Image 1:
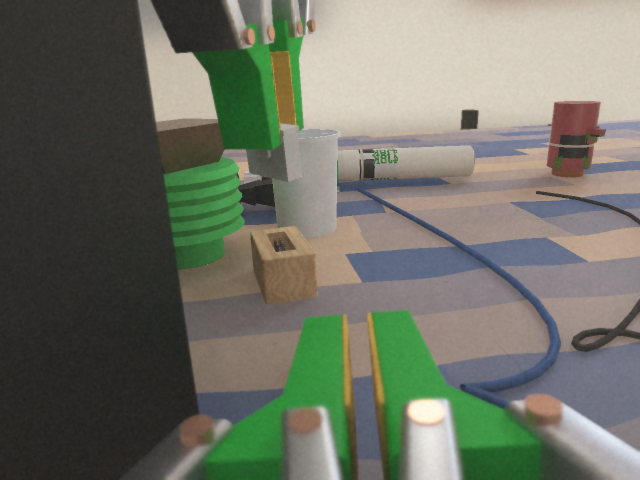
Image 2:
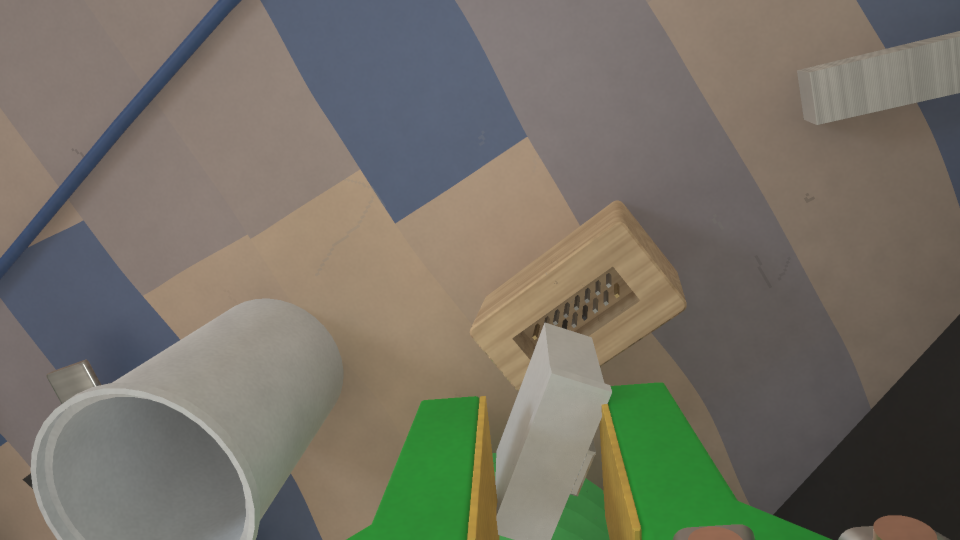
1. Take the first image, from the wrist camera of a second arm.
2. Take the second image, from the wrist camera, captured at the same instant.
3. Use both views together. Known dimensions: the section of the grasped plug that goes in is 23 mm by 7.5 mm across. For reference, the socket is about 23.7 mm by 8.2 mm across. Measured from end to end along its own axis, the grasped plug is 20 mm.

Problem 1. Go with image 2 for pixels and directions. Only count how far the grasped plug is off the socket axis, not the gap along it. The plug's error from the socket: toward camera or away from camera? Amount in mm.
Away from camera, 3.0 mm.

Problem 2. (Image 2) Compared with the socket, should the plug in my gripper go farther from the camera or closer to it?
It should go closer to the camera.

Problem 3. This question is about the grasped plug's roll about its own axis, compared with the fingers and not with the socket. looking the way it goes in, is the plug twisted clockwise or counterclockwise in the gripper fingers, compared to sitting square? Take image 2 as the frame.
clockwise

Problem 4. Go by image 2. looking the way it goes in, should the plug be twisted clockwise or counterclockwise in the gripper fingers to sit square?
counterclockwise

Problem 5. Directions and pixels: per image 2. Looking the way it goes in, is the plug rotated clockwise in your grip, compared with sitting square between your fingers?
Yes

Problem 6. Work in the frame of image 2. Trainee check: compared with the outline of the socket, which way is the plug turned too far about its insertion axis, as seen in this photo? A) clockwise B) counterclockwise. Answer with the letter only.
B

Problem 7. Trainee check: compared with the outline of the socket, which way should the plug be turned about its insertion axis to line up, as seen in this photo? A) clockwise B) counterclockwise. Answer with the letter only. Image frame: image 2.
A

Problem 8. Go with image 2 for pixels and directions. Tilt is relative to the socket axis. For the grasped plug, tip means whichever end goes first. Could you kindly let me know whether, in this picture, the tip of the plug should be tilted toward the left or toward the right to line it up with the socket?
The tip should be tilted toward the right.

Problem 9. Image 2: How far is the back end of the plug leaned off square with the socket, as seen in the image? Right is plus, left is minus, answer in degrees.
7°

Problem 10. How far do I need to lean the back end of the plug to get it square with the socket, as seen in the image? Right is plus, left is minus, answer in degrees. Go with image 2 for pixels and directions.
-7°

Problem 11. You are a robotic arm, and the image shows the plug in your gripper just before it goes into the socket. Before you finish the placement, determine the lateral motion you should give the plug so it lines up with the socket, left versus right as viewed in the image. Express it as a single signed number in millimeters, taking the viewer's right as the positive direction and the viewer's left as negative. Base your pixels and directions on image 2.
+3.4 mm
